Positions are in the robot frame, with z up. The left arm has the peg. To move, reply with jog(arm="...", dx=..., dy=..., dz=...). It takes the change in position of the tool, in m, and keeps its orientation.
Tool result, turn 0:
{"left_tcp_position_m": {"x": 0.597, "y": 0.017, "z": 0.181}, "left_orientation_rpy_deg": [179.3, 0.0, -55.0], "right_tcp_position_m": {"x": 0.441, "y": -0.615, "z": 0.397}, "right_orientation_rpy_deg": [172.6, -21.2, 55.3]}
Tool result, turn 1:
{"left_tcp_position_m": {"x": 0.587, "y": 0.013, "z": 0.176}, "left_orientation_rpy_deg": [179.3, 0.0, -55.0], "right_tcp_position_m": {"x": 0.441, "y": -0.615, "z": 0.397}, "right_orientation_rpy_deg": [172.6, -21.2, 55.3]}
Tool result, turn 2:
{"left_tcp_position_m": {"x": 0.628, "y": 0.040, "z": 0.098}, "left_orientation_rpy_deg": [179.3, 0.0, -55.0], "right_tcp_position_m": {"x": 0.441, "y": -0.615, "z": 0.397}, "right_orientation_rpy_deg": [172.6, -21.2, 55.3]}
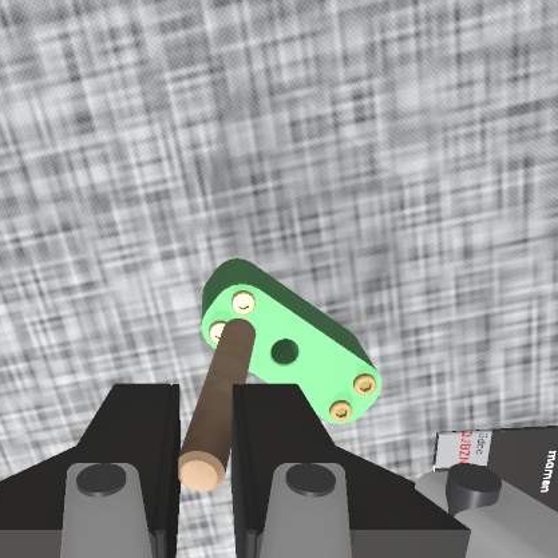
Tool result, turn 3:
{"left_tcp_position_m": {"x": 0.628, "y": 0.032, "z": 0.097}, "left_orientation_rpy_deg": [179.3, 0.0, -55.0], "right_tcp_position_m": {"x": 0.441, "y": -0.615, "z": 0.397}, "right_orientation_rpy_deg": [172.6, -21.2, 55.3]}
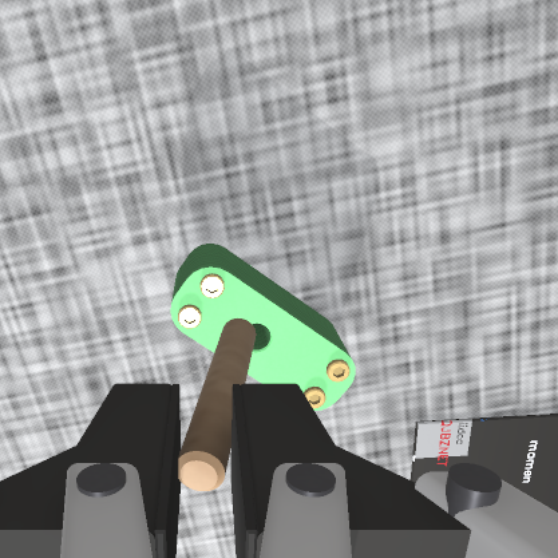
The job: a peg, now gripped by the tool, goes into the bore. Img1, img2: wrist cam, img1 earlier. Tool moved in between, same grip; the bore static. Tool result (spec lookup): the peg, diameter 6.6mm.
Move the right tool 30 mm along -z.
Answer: jog(arm="right", dx=0.000, dy=0.000, dz=-0.030)
